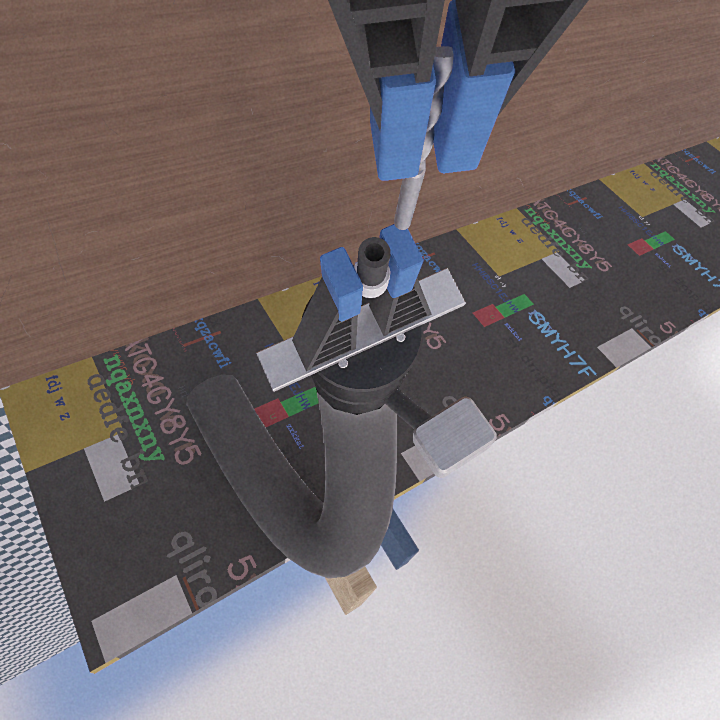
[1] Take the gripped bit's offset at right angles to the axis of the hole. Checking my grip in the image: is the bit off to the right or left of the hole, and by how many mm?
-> Right, 7 mm
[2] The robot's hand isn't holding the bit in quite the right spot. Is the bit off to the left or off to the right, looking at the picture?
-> It's off to the right.
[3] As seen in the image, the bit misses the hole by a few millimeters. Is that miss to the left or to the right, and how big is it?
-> To the right, 7 mm
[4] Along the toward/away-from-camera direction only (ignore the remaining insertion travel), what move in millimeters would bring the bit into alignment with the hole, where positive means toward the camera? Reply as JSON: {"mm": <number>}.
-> {"mm": 8}
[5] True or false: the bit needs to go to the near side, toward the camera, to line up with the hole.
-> True
